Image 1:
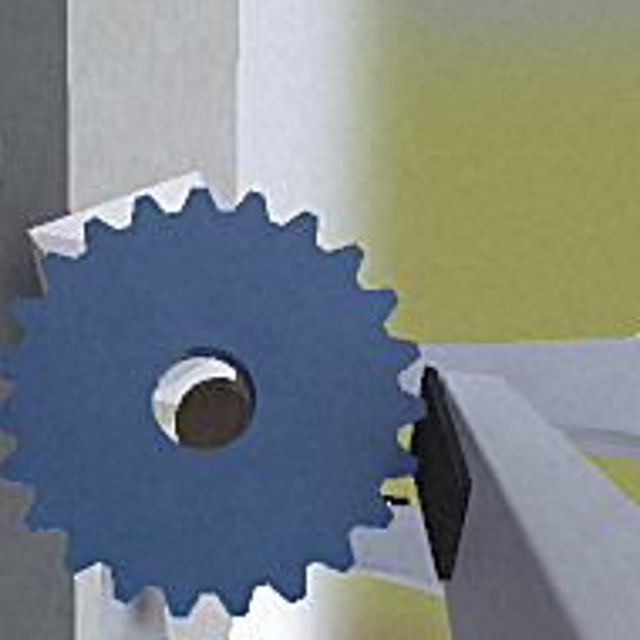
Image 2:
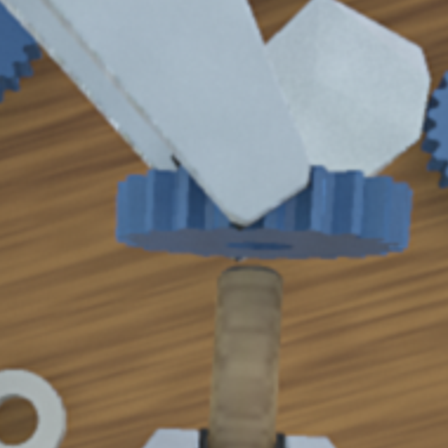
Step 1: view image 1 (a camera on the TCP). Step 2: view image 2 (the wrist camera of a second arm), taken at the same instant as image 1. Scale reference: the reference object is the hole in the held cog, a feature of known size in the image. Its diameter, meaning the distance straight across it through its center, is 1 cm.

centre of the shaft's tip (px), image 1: (217, 420)
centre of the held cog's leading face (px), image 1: (201, 406)
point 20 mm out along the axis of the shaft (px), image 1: (182, 395)
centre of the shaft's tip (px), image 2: (250, 271)
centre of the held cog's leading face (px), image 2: (258, 246)
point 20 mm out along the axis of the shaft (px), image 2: (258, 137)
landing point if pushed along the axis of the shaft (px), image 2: (257, 273)
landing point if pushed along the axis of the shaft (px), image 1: (208, 410)
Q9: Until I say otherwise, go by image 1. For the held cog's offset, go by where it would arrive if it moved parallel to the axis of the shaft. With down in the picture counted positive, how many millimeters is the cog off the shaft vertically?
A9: -1.0 mm
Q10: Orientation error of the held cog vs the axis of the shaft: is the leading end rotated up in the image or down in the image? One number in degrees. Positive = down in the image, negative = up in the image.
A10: -1.3
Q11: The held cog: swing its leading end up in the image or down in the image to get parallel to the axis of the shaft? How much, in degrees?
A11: down, 1.3°
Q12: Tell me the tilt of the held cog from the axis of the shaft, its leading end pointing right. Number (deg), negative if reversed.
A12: -10.9
